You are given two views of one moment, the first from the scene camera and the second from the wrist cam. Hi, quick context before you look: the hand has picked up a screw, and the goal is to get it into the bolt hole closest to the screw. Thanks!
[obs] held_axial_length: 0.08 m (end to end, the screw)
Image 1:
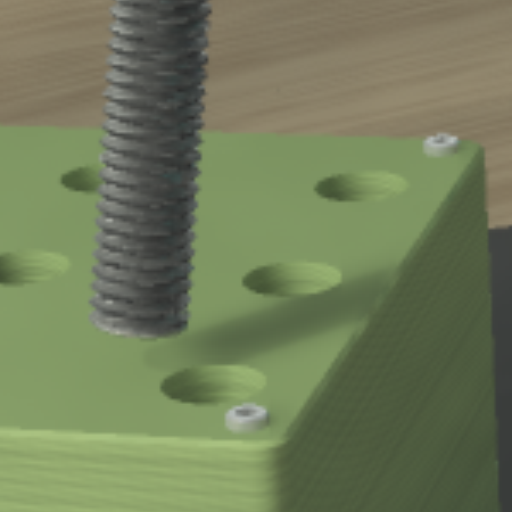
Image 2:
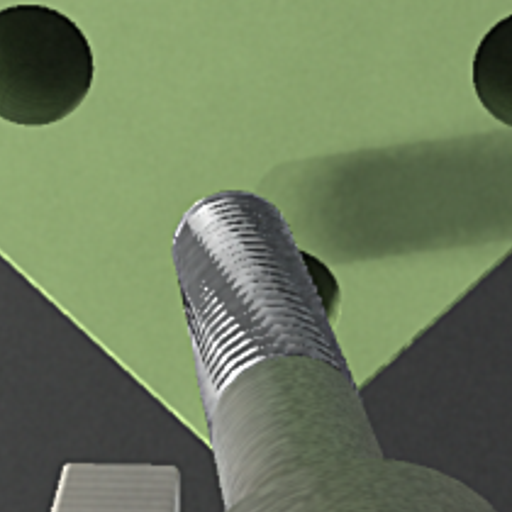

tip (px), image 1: (138, 324)
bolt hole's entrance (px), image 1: (213, 384)
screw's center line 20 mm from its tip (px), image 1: (150, 158)
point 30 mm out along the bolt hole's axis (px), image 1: (197, 137)
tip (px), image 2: (232, 244)
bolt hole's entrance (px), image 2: (281, 304)
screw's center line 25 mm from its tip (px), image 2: (262, 344)
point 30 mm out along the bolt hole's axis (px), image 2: (276, 432)
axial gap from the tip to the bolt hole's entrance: 6 mm
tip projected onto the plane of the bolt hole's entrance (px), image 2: (234, 225)
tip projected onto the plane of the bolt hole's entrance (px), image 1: (142, 372)
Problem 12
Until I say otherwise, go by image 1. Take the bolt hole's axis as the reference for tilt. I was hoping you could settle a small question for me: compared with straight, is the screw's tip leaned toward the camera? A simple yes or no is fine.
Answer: Yes
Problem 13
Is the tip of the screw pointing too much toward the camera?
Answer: Yes
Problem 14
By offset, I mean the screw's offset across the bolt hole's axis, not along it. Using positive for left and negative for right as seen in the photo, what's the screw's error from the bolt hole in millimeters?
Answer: +8 mm
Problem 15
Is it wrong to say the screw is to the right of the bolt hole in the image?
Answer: Yes
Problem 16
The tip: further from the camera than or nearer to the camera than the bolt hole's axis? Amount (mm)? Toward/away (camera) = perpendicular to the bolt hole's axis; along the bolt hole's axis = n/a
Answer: 5 mm further
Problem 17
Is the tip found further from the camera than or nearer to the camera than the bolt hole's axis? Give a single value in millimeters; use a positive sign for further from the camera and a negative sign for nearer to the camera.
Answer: 5
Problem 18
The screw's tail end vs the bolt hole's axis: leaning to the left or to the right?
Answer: right
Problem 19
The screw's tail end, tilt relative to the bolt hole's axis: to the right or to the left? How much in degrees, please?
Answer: 7.6° right
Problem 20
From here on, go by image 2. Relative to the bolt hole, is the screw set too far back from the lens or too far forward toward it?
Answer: Too far forward toward the lens, 8 mm.
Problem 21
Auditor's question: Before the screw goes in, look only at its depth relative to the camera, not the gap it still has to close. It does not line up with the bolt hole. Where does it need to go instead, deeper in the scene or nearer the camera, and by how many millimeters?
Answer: Deeper in the scene, 8 mm
